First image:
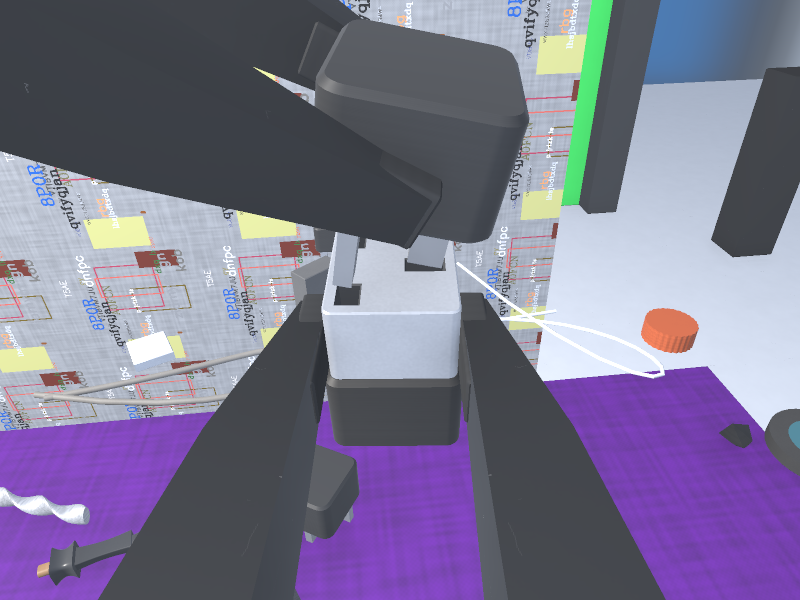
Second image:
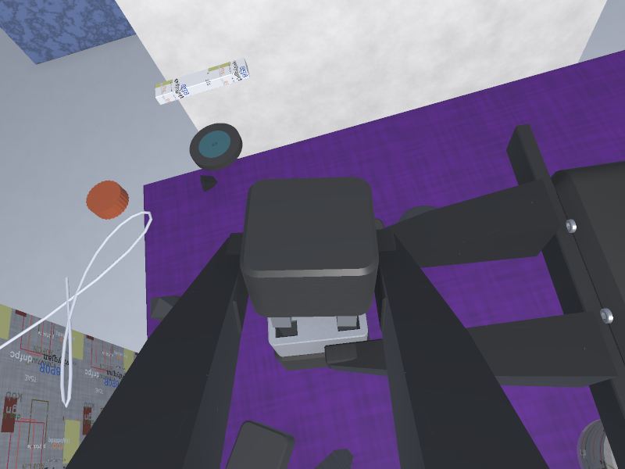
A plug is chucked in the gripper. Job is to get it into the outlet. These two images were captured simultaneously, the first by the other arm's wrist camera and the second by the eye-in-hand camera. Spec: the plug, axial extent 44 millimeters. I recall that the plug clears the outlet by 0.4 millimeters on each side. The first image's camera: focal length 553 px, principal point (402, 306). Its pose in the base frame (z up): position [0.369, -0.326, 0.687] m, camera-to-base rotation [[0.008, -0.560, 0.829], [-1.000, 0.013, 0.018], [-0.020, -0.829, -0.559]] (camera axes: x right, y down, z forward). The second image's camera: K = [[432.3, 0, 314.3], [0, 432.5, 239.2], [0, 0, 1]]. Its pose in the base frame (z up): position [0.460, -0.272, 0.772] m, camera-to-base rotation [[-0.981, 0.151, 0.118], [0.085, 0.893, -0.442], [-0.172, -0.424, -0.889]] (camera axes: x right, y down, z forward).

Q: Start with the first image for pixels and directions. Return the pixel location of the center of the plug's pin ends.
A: (392, 255)

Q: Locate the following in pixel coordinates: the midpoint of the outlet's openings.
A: (392, 264)

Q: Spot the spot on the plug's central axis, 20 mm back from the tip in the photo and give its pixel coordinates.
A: (406, 179)

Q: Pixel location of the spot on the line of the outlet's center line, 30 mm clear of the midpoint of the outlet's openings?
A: (388, 140)

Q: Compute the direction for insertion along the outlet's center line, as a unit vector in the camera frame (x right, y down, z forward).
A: [0.02, 0.77, 0.63]

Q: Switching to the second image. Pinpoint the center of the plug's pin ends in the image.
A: (314, 297)

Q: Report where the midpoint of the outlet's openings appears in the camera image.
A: (314, 300)

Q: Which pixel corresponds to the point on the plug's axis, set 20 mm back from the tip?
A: (312, 267)

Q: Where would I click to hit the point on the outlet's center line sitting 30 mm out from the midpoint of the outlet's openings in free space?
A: (306, 268)

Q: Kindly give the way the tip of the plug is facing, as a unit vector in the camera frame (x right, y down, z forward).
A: [0.03, 0.60, 0.80]

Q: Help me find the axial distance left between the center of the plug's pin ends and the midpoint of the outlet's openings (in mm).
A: 2.5 mm

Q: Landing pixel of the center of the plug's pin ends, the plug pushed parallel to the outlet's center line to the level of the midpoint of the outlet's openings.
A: (314, 300)

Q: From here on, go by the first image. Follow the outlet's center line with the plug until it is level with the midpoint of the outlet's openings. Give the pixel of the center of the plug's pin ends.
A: (392, 264)

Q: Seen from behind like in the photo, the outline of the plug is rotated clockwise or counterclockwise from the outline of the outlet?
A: clockwise

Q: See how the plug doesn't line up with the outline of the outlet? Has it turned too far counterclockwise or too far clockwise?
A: clockwise

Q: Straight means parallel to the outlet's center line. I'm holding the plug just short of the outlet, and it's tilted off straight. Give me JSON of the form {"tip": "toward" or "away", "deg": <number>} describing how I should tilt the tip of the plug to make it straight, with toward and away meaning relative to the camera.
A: {"tip": "toward", "deg": 4}
